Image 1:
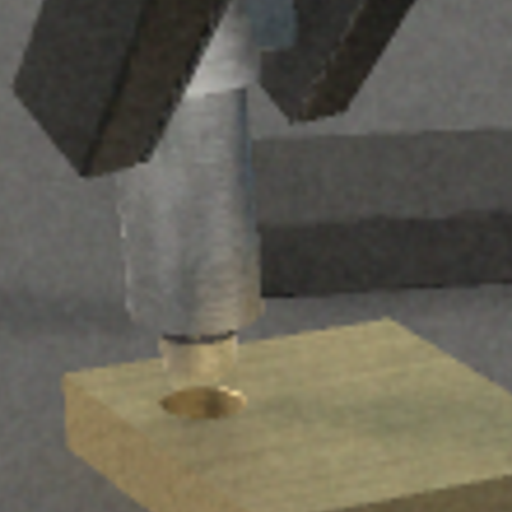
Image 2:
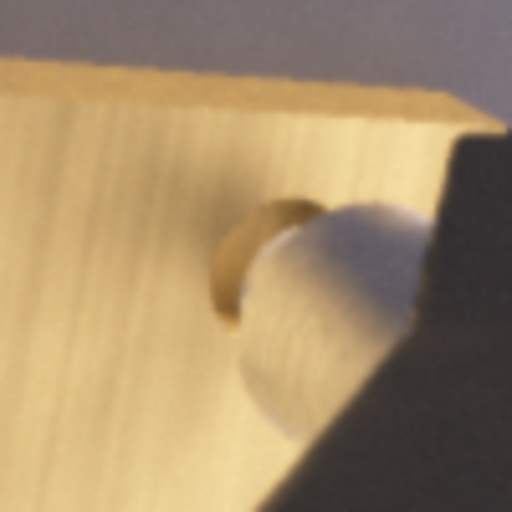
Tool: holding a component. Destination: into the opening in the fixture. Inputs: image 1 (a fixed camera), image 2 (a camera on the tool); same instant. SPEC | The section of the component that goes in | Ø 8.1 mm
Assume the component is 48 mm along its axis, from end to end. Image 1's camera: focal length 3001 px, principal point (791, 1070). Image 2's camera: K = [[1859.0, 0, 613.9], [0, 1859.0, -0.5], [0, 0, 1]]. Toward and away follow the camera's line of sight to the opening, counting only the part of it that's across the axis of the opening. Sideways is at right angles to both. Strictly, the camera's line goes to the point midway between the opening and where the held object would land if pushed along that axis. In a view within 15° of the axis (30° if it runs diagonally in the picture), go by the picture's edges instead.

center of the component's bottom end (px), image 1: (200, 367)
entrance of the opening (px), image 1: (203, 402)
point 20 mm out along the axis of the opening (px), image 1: (196, 222)
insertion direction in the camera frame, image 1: [-0.07, 0.83, 0.55]
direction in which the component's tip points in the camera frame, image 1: [-0.03, 0.83, 0.56]
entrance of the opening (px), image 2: (282, 272)
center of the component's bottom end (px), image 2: (302, 288)
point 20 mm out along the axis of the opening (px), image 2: (448, 405)
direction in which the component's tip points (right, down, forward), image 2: [-0.59, -0.19, 0.78]
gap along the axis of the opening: 4 mm
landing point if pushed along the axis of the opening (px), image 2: (269, 262)
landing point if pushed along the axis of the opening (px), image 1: (202, 406)

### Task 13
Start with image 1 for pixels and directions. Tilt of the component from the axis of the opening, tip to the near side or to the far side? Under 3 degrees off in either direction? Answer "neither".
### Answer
neither

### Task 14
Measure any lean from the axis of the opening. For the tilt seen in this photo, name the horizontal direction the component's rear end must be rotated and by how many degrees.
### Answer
Right, 3°

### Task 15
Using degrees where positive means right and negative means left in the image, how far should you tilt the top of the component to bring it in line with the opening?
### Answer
3°

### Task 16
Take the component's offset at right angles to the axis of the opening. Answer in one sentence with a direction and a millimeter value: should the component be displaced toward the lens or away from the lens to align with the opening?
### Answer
It should be displaced 1 mm away from the lens.

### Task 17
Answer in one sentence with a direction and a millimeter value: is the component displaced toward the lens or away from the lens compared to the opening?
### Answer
It is displaced 1 mm toward the lens.
